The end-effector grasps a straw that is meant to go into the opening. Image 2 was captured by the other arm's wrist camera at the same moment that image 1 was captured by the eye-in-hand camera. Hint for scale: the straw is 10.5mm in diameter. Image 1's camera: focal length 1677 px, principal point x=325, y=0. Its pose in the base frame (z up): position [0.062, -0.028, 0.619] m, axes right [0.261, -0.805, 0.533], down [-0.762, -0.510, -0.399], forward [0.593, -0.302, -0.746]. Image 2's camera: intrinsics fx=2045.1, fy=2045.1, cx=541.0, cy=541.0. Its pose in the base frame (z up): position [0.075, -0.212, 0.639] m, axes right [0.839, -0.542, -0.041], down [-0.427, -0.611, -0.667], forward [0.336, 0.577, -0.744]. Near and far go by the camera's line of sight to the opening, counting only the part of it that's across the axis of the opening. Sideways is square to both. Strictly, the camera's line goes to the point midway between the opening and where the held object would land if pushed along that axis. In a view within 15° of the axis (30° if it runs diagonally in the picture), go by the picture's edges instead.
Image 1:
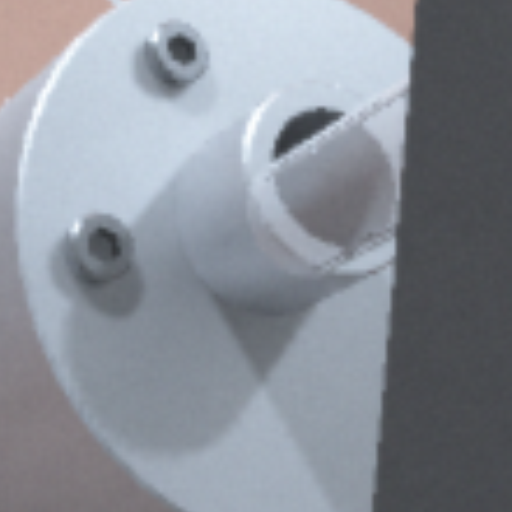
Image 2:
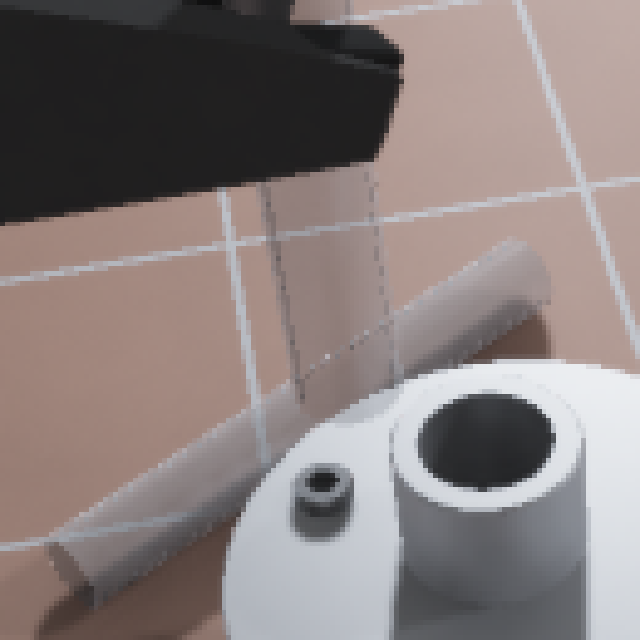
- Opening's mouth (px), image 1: x=335, y=176
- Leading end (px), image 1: x=300, y=217
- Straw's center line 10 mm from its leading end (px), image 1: x=363, y=180
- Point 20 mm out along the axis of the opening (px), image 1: x=459, y=102
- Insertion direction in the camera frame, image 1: [-0.53, 0.40, 0.75]
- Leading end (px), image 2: x=348, y=386
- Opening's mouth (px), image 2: x=486, y=440
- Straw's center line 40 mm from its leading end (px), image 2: x=293, y=33
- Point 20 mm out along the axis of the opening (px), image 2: x=472, y=288
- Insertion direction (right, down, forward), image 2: [0.04, 0.67, 0.74]
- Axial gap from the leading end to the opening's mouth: 8.9 mm
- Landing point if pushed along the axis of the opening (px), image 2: x=357, y=451
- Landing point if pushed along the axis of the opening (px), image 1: x=248, y=247
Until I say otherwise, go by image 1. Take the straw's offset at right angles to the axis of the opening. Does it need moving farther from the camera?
Yes.
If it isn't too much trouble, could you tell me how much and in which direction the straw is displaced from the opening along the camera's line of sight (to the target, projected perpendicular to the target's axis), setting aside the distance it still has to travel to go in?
12.7 mm toward the camera
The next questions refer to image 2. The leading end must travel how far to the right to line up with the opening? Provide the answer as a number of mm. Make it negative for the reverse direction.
+12.8
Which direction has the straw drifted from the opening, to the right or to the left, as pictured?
It has drifted to the left.
